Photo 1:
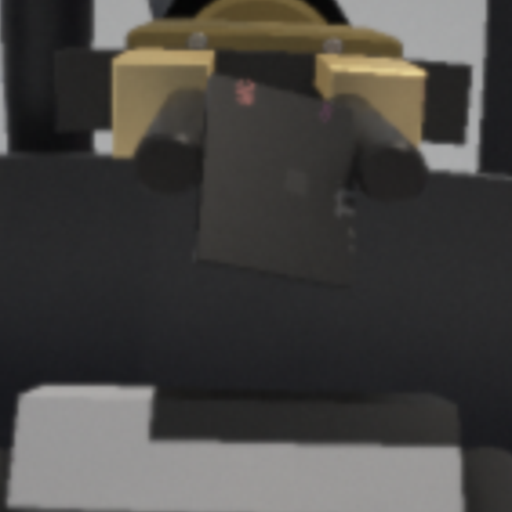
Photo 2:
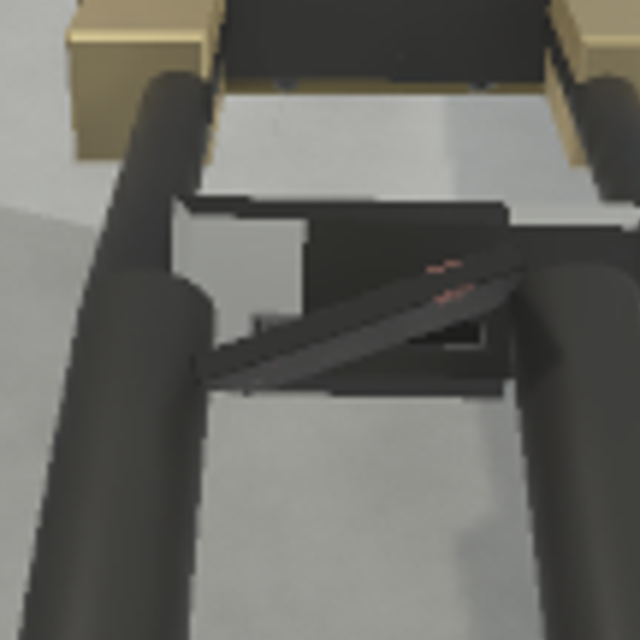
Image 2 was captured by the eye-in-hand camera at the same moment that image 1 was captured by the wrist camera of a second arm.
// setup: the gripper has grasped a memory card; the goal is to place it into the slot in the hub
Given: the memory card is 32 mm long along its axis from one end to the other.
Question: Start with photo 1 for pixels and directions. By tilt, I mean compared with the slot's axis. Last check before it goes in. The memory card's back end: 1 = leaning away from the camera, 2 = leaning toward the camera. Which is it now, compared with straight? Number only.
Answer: 2
